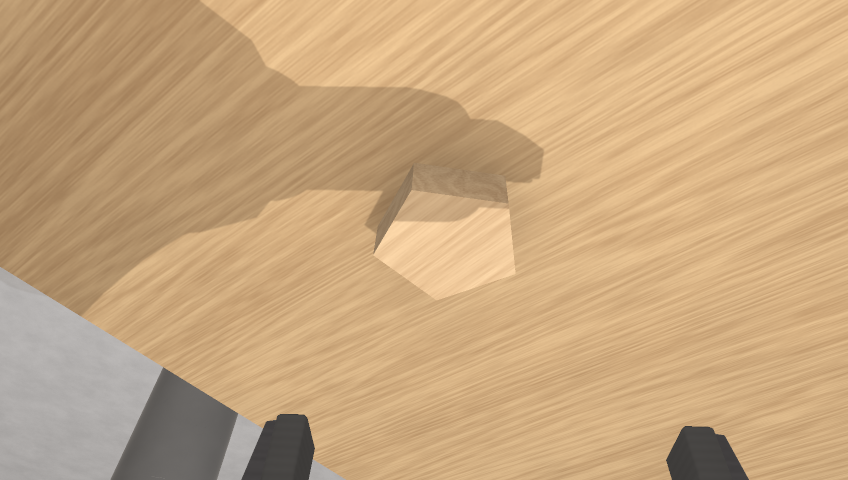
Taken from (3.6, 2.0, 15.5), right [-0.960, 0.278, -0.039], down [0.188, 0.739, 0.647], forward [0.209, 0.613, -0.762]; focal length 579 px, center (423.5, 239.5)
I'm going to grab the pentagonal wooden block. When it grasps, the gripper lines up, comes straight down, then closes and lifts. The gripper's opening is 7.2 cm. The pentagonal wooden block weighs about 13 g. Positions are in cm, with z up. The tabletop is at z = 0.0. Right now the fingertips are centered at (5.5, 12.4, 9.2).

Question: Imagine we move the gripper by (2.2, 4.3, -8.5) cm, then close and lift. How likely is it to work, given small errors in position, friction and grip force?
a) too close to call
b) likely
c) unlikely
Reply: c

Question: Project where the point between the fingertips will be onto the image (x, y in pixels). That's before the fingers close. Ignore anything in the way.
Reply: (444, 296)

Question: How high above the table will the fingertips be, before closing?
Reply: 0.7 cm
